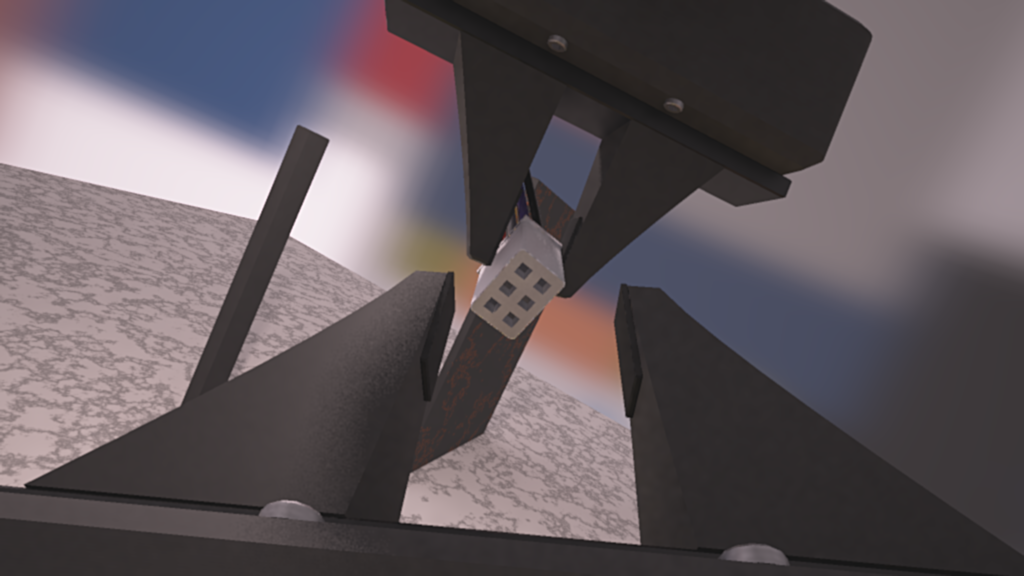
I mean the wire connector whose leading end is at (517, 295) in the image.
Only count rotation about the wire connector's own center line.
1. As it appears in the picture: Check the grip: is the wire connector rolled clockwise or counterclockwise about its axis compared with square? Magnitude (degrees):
Clockwise, 14°
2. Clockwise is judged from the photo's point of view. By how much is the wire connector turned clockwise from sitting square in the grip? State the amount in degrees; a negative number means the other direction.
14
